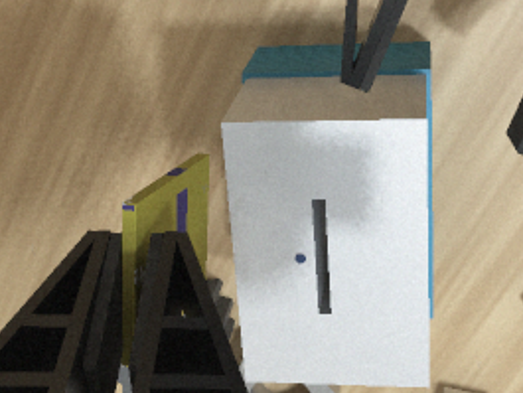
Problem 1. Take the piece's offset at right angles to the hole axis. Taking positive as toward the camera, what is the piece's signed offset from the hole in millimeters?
+8 mm
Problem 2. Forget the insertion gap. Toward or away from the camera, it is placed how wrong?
Too much toward the camera
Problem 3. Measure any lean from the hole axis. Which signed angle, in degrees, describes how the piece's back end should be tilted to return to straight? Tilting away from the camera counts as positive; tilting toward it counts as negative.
+7°
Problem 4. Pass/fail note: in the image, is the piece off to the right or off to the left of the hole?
Off to the left
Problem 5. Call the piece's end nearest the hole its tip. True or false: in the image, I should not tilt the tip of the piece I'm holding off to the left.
False
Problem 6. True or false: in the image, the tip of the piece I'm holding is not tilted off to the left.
True
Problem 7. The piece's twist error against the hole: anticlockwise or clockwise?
The twist error is clockwise.
